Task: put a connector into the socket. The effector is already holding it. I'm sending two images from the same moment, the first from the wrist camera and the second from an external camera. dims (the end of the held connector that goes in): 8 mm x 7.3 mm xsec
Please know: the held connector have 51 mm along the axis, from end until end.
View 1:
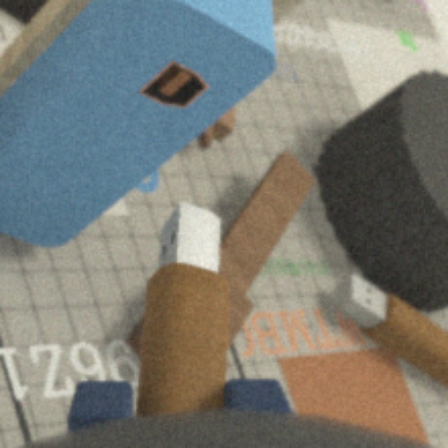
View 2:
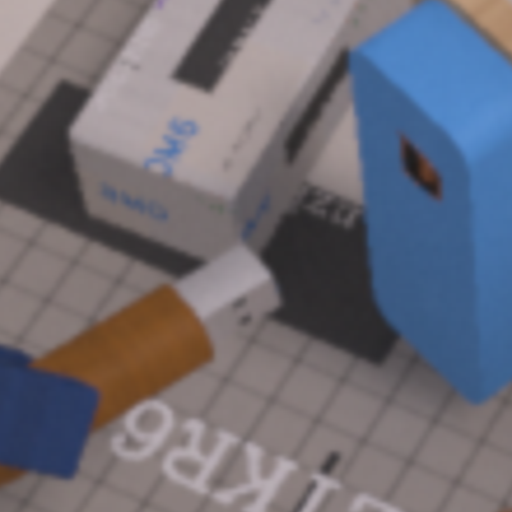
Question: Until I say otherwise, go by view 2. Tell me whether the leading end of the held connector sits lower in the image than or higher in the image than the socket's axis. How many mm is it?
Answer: higher, 0.6 mm
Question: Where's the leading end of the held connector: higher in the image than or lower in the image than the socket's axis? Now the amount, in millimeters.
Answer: higher, 0.6 mm
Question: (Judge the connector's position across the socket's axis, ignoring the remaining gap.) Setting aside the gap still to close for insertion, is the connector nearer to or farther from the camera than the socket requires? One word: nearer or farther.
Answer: nearer
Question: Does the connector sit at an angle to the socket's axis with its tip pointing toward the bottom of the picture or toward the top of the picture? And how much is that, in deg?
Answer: down, 4 degrees
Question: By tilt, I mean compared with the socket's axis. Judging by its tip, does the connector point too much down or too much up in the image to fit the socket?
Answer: down
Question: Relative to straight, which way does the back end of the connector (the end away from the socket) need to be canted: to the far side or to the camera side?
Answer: Camera side
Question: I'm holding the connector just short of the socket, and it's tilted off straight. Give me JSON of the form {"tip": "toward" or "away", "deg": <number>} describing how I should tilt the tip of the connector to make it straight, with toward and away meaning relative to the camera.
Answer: {"tip": "away", "deg": 3}
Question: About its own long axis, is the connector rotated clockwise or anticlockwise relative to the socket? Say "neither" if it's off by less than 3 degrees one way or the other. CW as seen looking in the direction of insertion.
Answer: anticlockwise
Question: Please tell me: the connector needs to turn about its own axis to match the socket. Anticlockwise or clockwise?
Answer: clockwise
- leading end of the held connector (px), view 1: (192, 221)
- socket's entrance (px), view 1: (176, 87)
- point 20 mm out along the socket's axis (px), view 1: (178, 182)
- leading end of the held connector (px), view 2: (263, 276)
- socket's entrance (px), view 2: (421, 170)
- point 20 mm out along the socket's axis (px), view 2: (312, 247)
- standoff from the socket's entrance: 28.8 mm
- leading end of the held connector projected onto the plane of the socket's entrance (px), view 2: (423, 163)
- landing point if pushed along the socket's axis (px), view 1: (187, 81)
